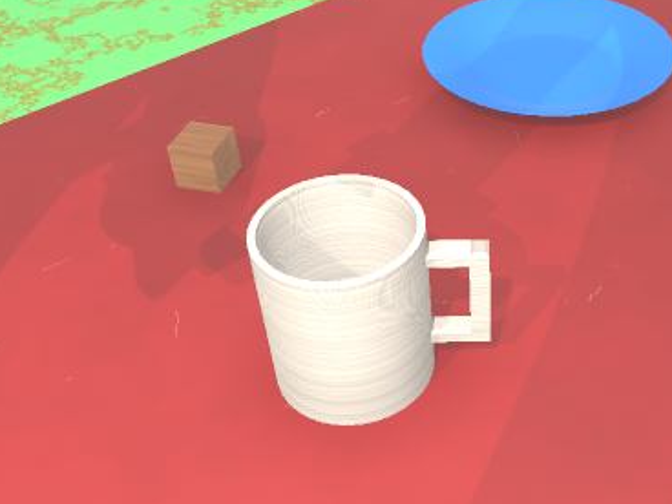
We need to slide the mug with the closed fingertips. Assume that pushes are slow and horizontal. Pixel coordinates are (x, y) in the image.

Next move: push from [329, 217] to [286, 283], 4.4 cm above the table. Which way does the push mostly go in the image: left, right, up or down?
down

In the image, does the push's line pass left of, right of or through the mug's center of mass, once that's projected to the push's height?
Left of it

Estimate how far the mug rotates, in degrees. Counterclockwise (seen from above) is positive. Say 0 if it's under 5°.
43
